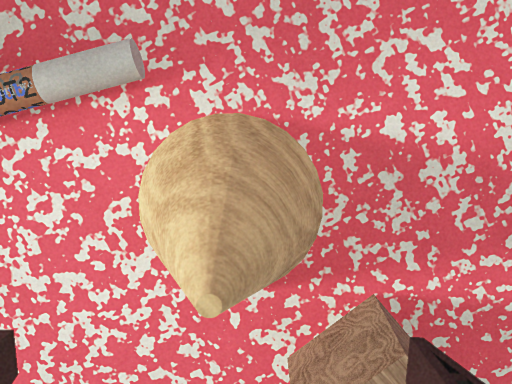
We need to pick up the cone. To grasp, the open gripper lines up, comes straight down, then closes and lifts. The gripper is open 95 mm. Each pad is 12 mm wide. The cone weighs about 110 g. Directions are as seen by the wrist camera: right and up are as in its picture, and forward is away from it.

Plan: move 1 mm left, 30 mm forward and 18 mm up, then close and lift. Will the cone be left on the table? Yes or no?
No

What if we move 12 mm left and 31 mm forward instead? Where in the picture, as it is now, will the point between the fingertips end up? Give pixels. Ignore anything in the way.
(181, 322)

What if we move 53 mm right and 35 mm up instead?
(429, 210)

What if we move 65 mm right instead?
(481, 356)

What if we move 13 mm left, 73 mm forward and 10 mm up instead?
(194, 268)

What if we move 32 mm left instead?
(81, 356)

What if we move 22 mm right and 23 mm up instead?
(302, 260)
